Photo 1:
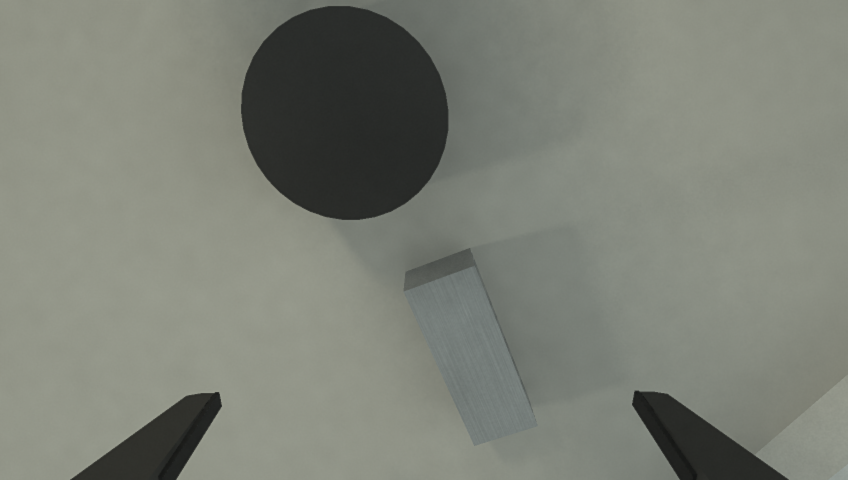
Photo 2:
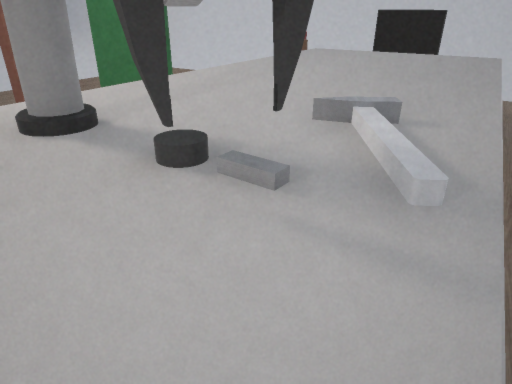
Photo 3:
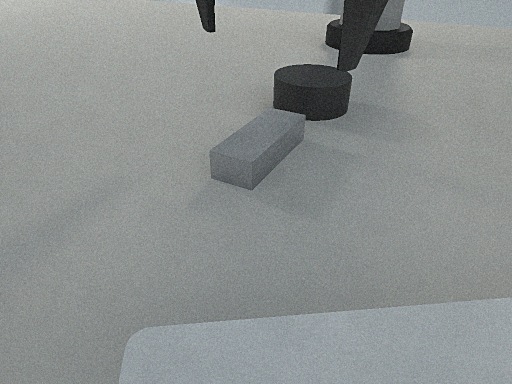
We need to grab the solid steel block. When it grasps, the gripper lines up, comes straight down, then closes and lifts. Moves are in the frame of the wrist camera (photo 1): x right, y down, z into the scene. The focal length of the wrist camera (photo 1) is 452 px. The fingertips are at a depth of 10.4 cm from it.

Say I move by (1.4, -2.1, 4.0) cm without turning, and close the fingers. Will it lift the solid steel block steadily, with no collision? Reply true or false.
true

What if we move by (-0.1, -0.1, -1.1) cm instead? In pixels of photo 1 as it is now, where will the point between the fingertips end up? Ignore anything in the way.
(420, 410)

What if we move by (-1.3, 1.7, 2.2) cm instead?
(380, 431)

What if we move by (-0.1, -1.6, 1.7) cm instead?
(422, 315)

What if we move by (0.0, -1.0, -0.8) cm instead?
(426, 366)
